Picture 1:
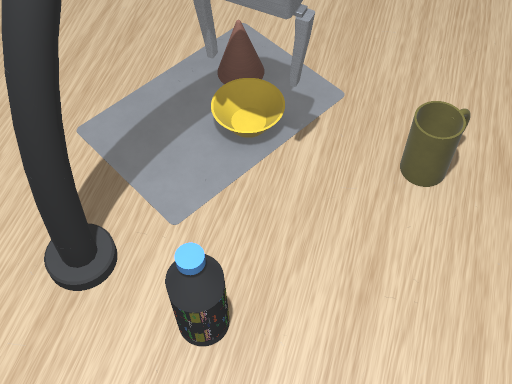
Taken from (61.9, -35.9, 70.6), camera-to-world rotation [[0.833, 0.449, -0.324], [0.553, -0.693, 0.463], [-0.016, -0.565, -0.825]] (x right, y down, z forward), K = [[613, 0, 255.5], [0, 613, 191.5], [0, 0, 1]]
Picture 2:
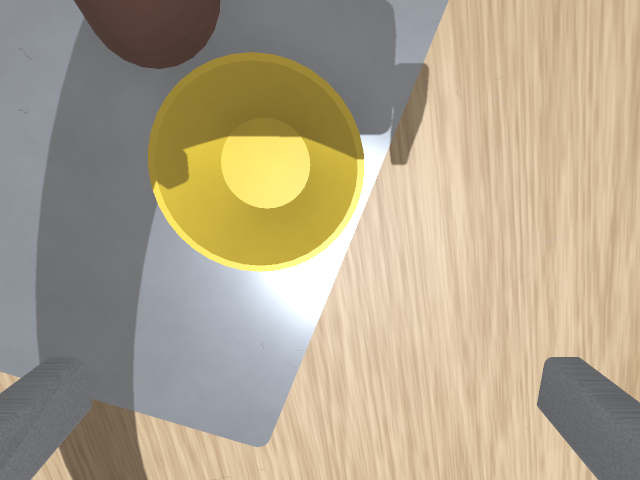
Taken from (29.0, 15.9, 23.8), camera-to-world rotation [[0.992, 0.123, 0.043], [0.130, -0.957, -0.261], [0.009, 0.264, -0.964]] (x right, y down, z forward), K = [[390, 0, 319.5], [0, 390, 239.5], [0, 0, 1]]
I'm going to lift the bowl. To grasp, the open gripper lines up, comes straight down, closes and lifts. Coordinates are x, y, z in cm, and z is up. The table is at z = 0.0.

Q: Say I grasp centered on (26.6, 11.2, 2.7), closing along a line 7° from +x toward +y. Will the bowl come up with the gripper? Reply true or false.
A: true
